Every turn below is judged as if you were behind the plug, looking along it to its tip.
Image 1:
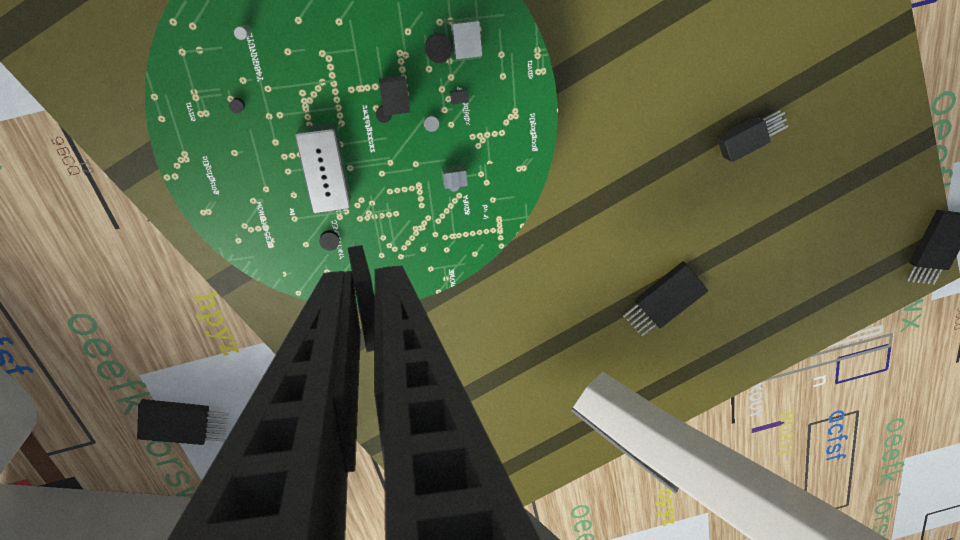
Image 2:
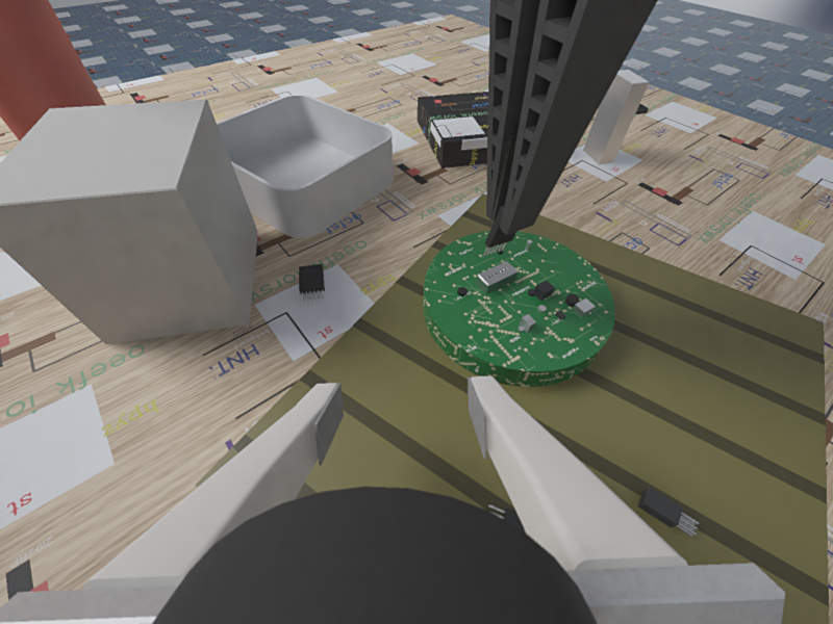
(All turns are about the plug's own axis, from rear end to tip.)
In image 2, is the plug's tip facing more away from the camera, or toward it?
Away

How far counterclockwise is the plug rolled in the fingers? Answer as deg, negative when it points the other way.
3
